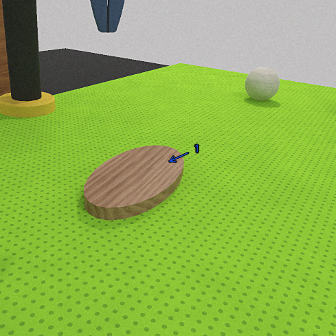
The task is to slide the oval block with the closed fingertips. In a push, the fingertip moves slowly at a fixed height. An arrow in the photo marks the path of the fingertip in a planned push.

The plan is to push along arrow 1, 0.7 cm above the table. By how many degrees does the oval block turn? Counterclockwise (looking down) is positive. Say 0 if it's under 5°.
0
